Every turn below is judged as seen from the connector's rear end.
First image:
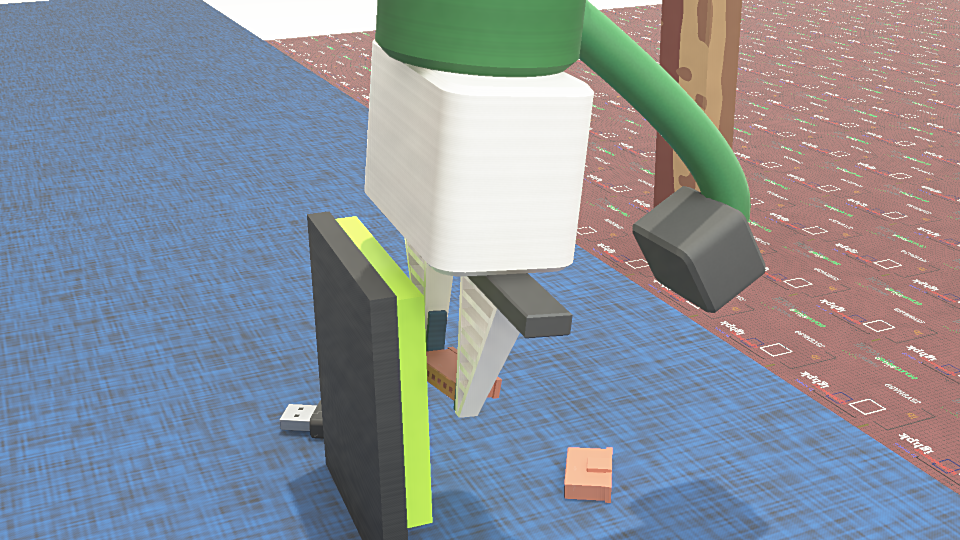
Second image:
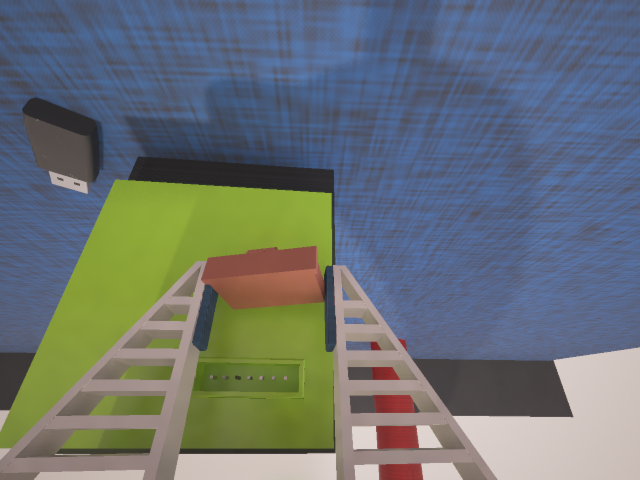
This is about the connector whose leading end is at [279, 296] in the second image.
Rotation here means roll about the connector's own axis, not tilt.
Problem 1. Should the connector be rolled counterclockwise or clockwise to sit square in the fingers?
counterclockwise
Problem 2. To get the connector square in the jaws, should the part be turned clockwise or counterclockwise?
counterclockwise
